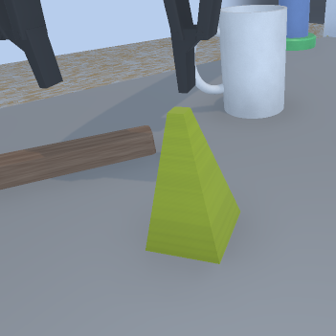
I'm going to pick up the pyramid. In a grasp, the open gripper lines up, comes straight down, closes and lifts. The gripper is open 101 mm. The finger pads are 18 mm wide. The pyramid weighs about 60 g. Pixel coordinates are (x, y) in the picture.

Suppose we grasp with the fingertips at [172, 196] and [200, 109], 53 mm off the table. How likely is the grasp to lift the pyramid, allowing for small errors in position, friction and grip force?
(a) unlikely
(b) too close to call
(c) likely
c
